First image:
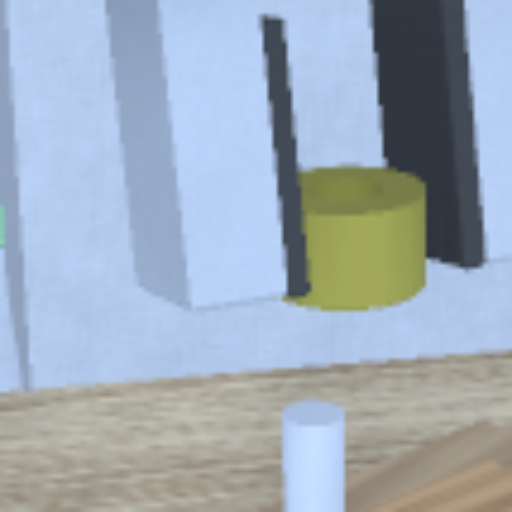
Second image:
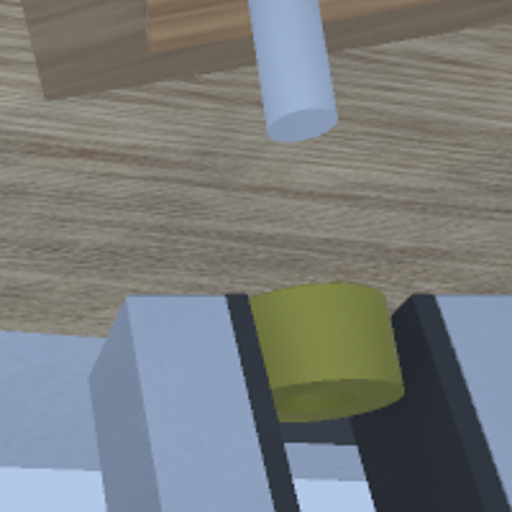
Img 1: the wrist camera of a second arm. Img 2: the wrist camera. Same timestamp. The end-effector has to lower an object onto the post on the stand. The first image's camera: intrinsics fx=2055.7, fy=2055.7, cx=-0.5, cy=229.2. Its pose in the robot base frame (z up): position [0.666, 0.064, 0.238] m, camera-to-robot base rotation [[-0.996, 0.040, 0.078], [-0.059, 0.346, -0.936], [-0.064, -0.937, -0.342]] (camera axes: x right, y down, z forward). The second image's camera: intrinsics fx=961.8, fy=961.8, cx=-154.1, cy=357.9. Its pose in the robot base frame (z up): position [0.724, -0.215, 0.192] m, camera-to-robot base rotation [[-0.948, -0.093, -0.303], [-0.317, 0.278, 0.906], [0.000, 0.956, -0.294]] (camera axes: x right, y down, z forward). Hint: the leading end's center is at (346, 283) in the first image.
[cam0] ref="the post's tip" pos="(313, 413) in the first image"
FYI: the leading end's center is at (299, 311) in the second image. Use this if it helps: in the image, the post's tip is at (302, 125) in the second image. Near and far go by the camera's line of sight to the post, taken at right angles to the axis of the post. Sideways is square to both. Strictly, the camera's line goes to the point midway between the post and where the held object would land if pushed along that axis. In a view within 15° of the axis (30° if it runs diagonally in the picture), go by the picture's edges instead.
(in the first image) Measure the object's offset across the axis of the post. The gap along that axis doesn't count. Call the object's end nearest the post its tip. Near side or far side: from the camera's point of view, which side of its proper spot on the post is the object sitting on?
Near side

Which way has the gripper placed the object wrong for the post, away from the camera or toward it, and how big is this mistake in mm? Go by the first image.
Toward the camera, 7 mm.

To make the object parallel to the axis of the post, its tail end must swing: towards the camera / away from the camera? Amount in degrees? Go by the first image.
Towards, 2°

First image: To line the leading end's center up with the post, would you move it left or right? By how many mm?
Left, 4 mm

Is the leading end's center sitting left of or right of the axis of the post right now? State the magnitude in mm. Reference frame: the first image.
Right, 4 mm
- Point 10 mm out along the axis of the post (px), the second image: (315, 211)
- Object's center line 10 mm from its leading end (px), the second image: (314, 400)
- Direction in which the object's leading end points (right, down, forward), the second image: [0.00, -0.95, 0.32]
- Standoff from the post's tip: 18 mm
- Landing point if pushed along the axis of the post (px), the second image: (277, 160)
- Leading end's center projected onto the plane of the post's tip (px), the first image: (347, 440)
